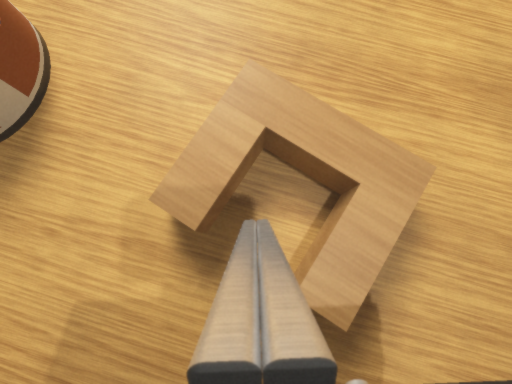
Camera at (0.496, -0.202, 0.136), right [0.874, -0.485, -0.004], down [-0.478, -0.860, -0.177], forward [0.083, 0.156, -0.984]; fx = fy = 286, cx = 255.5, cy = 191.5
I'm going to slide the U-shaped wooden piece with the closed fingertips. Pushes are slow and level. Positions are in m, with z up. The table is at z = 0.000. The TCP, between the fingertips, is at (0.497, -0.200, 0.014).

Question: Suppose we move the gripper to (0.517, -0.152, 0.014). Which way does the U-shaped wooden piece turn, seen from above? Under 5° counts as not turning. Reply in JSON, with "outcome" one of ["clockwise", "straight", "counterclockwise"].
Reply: {"outcome": "clockwise"}

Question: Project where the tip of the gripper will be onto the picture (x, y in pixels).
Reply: (242, 121)

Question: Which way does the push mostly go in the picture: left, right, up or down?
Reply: up

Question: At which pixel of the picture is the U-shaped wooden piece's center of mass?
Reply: (296, 178)

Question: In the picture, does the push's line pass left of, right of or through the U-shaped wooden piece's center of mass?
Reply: Left of it

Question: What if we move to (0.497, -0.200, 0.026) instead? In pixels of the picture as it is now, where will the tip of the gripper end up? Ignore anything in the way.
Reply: (256, 235)

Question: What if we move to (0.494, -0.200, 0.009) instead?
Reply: (251, 239)

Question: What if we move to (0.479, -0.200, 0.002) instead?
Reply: (222, 256)
